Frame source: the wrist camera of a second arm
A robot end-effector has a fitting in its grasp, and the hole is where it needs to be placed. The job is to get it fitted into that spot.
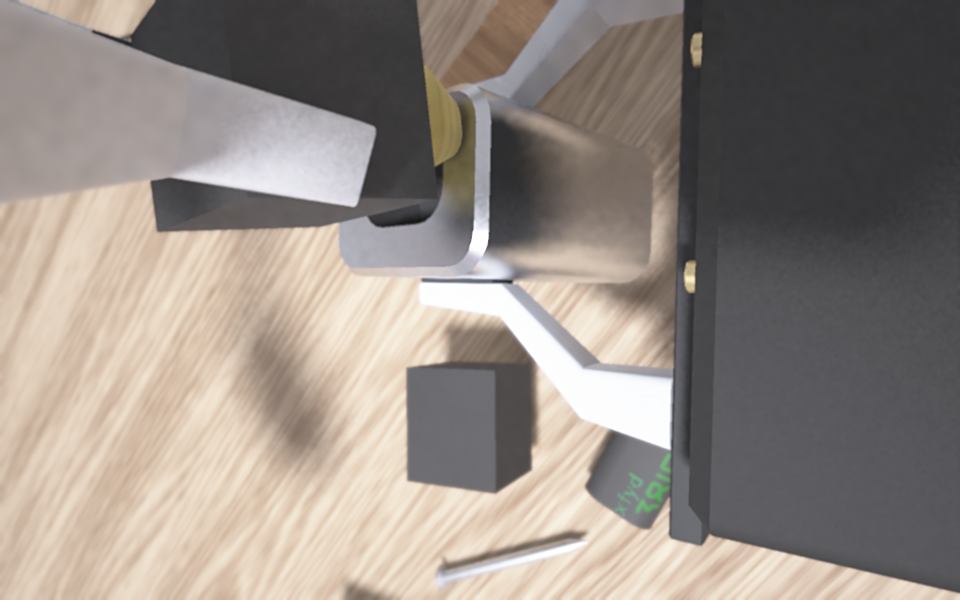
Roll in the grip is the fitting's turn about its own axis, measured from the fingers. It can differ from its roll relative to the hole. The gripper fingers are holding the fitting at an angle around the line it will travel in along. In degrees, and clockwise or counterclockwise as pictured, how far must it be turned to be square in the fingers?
25 degrees, clockwise
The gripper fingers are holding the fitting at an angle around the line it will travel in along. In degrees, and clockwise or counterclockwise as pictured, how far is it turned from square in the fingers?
25 degrees, counterclockwise
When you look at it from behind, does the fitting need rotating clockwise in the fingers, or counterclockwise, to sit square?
clockwise
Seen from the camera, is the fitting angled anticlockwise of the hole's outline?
Yes
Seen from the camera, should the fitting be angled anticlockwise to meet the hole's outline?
No
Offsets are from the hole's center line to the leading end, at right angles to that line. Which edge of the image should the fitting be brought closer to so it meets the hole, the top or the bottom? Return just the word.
bottom
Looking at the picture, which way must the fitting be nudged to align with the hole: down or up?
Down
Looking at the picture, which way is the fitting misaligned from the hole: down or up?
Up
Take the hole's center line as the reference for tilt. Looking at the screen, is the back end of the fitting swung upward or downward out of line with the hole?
downward
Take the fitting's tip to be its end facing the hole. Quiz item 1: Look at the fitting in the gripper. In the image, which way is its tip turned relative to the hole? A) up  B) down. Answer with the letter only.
A
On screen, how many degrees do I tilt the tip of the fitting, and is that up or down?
7°, down
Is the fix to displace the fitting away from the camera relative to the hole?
Yes
